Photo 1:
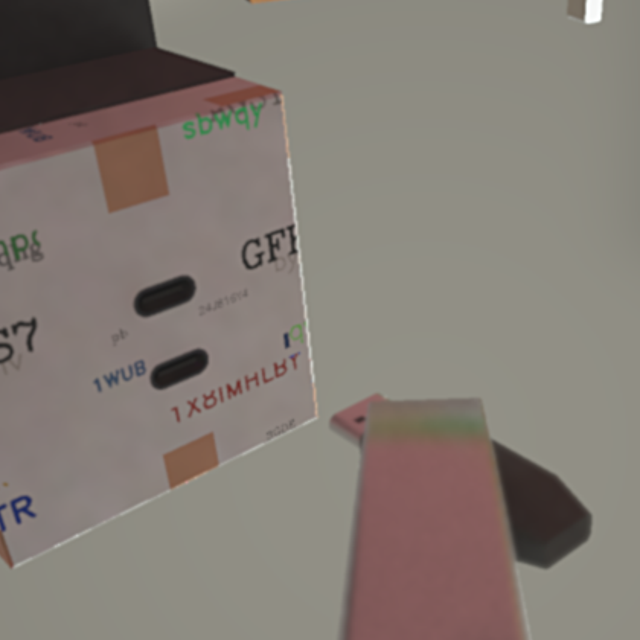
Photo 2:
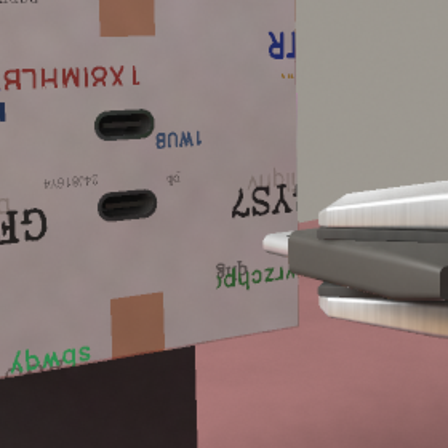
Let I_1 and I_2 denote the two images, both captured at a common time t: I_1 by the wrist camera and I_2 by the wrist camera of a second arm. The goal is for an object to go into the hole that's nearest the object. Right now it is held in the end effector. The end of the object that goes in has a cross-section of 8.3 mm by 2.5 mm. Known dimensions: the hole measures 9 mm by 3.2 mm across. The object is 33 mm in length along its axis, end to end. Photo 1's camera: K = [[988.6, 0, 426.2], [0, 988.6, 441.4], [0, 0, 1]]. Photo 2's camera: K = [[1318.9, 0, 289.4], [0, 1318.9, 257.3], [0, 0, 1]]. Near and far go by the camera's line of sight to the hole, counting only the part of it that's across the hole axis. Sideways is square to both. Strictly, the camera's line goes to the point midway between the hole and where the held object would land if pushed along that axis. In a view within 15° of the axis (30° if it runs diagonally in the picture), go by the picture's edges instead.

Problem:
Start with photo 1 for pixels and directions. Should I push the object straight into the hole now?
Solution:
Yes. It's lined up and straight, so slide it straight in.
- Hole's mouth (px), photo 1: (165, 296)
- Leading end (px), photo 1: (354, 411)
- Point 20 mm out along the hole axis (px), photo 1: (242, 343)
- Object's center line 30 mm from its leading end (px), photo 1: (544, 526)
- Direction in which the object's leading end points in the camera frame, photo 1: [-0.68, -0.41, 0.61]
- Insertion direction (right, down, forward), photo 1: [-0.68, -0.41, 0.61]
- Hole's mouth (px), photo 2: (127, 205)
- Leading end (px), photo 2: (288, 240)
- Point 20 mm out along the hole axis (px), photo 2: (194, 219)
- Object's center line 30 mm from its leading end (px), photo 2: (445, 275)
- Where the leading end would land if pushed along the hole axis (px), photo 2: (127, 205)
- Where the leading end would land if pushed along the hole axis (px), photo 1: (165, 295)
